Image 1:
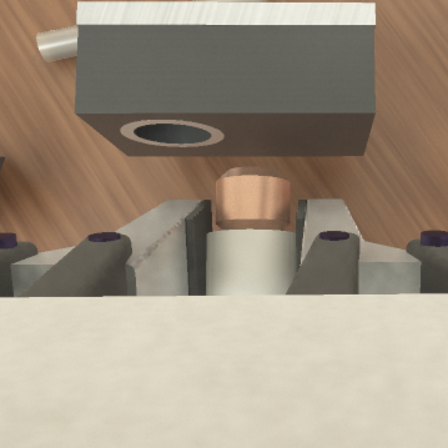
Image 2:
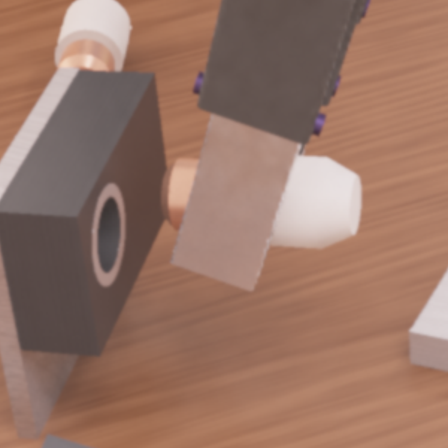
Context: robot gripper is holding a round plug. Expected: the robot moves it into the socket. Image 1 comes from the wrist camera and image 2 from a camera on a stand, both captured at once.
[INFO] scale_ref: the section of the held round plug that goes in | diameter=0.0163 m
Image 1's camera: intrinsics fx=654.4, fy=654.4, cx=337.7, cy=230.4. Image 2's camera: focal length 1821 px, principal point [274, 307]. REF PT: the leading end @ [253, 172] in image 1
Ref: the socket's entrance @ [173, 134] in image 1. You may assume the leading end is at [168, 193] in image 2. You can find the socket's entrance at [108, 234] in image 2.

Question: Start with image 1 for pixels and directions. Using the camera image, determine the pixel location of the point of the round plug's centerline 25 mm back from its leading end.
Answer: [252, 285]
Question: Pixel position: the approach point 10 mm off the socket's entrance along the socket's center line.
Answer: [172, 178]
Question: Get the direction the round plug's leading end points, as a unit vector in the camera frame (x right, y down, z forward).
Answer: [-0.01, -0.99, 0.12]
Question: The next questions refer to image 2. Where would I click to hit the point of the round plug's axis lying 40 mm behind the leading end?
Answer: [344, 204]
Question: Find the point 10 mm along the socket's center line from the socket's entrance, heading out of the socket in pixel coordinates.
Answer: [153, 237]
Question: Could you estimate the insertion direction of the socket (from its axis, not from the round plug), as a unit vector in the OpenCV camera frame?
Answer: [-0.97, -0.07, 0.22]
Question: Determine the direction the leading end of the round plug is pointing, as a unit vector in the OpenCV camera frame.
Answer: [-0.97, -0.07, 0.22]
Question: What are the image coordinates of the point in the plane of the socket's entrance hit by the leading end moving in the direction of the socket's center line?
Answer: [131, 191]
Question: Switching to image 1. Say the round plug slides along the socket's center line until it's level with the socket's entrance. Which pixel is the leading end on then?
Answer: [253, 134]
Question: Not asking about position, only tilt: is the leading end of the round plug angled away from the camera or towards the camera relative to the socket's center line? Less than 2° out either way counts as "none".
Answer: none
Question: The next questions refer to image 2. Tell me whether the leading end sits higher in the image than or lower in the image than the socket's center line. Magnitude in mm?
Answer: higher, 10 mm
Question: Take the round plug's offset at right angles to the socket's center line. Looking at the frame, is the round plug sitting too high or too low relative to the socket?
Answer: Too high
